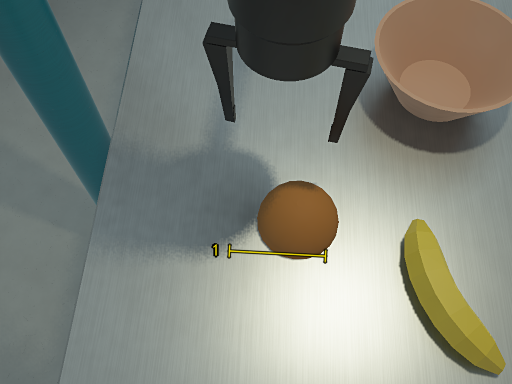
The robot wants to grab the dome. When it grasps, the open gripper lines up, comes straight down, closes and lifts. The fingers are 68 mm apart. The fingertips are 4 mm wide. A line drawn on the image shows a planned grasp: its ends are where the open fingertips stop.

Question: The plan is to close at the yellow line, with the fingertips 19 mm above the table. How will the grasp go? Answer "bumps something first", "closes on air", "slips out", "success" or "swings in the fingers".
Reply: closes on air
